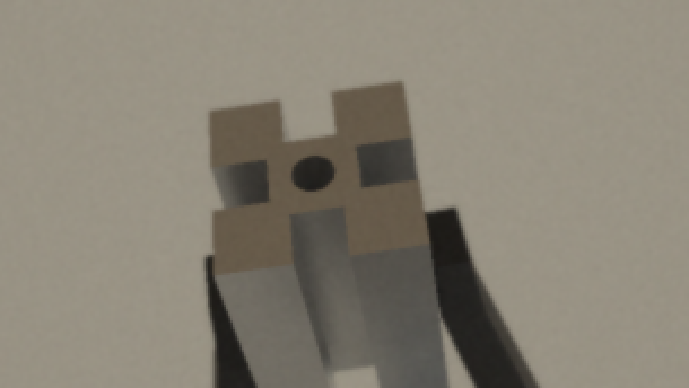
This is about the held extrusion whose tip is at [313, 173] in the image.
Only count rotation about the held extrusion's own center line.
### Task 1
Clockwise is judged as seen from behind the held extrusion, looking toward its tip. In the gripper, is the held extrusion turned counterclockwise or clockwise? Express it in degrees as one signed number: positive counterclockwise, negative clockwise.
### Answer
3
